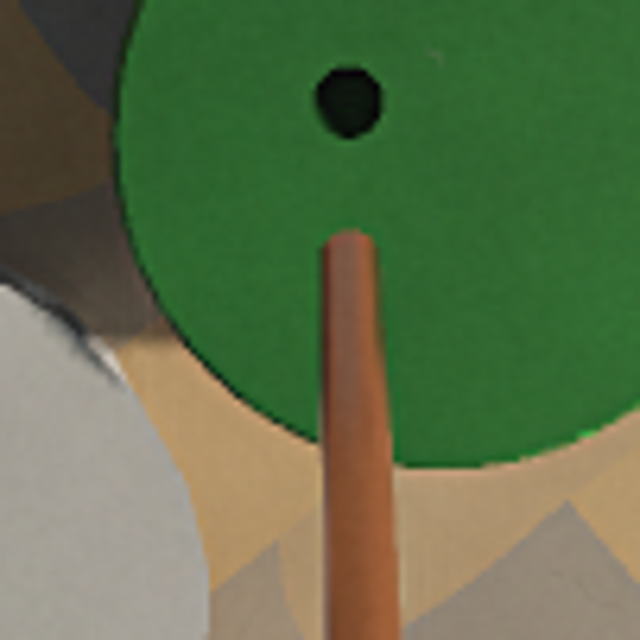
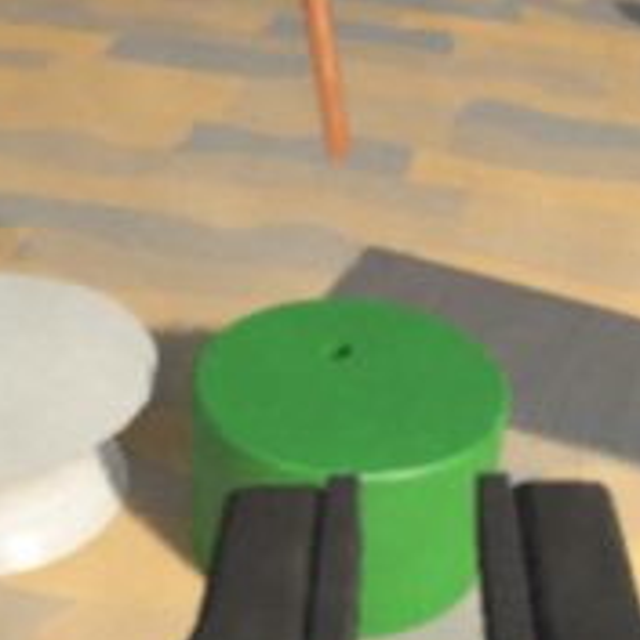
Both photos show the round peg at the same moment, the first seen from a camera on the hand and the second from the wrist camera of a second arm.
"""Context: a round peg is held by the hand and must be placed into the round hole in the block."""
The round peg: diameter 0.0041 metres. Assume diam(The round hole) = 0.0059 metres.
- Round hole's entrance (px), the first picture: [348, 102]
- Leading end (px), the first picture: [350, 259]
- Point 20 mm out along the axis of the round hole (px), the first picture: [348, 151]
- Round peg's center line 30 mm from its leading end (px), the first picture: [359, 530]
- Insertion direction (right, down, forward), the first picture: [0.01, -0.43, 0.90]
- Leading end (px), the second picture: [338, 153]
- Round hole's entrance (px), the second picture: [335, 350]
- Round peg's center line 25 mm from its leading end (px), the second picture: [319, 27]
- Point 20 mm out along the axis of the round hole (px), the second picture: [342, 255]
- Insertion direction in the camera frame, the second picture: [-0.09, 0.79, 0.60]
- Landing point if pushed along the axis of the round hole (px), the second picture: [323, 355]
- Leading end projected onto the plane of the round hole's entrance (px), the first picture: [350, 138]
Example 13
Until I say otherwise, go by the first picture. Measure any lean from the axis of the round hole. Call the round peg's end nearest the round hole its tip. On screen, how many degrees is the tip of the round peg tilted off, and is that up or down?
16°, up
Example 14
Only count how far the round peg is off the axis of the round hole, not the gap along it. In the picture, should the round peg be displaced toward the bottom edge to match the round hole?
No
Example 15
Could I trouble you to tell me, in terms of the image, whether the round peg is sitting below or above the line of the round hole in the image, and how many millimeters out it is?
Below, 3.0 mm
